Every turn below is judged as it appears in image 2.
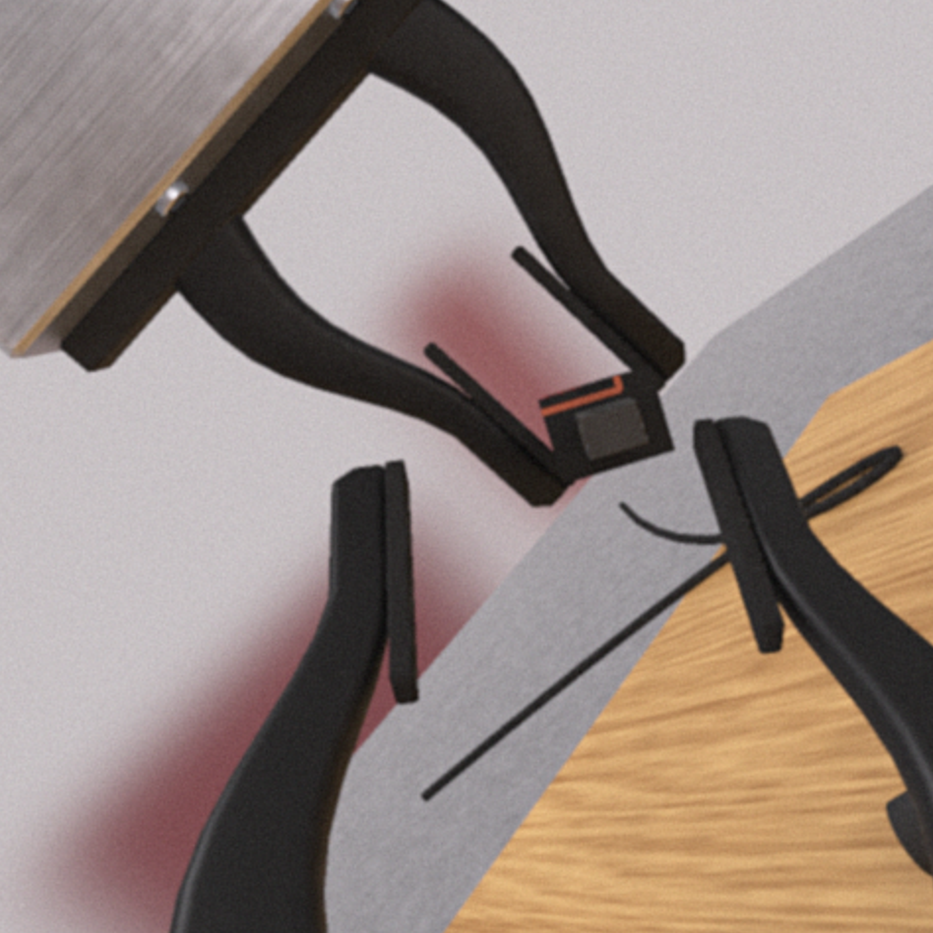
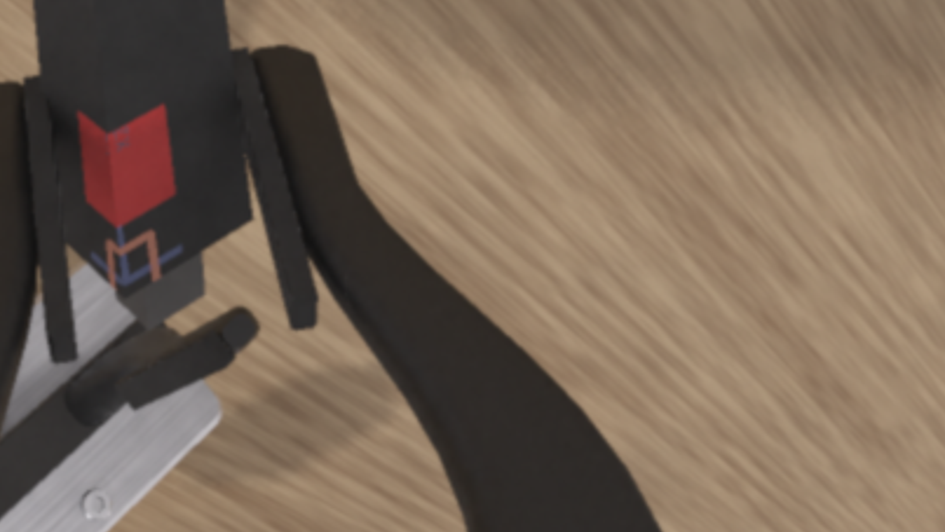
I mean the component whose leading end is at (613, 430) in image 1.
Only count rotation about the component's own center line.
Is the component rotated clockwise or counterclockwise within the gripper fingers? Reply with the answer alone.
counterclockwise
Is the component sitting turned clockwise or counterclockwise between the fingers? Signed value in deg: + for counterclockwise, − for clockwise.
30
